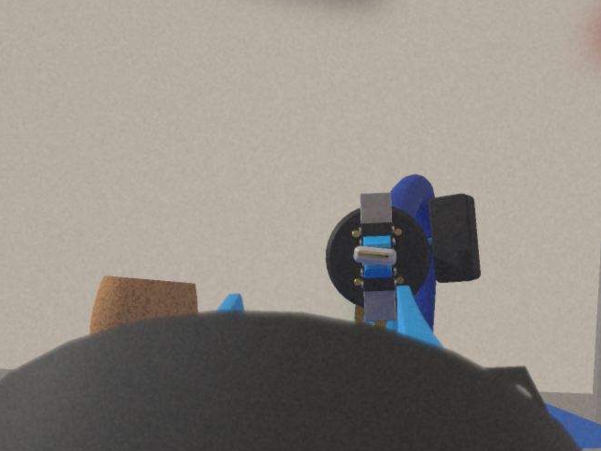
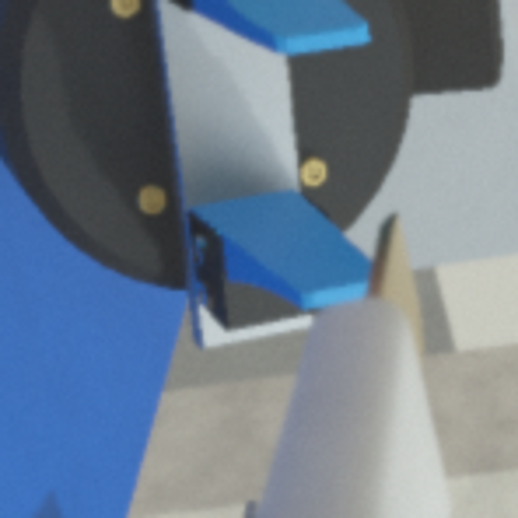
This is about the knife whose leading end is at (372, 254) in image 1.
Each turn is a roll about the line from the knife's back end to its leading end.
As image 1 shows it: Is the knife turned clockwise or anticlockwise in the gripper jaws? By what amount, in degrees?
8° clockwise
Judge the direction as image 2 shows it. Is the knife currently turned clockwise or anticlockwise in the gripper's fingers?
anticlockwise
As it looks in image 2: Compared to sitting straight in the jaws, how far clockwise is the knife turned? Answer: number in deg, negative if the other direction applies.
-8
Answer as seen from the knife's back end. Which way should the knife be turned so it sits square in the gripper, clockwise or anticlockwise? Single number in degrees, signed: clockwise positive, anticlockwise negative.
+8
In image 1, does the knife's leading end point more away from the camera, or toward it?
toward
